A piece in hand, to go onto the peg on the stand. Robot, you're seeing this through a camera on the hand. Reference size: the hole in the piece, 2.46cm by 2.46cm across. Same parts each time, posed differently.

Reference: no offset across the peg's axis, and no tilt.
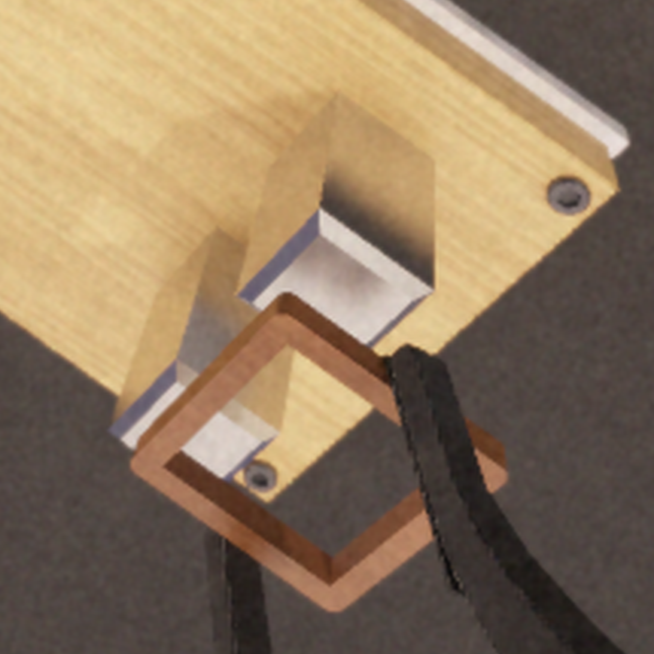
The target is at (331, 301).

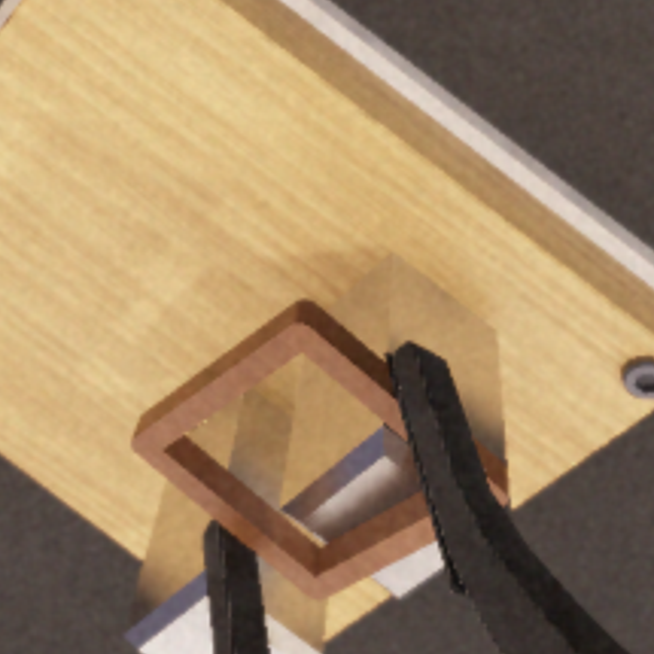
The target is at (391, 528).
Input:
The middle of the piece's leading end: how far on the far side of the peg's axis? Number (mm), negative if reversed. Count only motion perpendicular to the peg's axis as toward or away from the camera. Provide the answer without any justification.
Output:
-12.6
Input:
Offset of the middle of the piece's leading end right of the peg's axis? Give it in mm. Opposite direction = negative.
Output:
-9.7
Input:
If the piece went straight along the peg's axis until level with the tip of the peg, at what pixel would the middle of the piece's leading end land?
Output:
(315, 433)

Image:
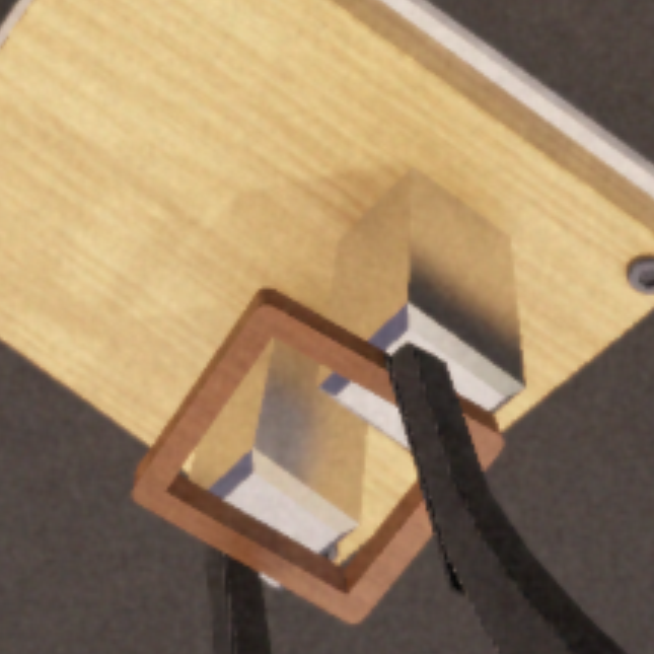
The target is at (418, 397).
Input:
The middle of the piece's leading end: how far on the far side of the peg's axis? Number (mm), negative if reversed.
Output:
-9.1
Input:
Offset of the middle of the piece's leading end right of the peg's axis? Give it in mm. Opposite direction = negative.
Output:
-12.7
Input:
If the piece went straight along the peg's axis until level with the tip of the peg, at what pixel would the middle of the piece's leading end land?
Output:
(326, 328)

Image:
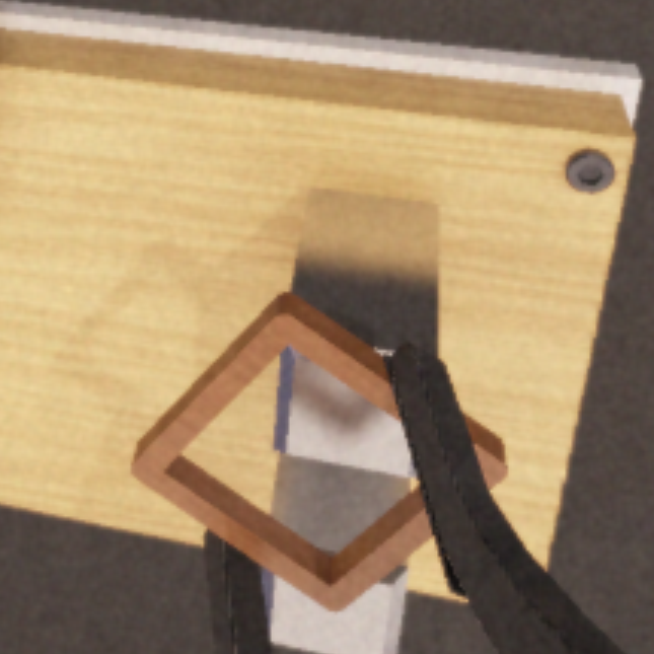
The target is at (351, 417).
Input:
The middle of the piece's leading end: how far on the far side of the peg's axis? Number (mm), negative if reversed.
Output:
-5.7
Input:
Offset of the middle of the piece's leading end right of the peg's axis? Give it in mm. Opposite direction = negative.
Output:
-4.3
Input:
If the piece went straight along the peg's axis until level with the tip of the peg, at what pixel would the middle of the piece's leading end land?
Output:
(321, 376)
